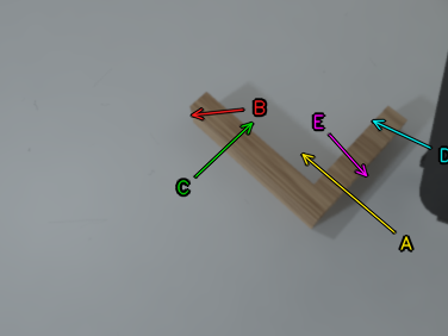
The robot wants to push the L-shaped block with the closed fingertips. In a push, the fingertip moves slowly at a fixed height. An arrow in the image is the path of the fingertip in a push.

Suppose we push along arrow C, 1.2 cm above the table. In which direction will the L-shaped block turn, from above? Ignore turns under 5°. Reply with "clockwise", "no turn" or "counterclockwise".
clockwise
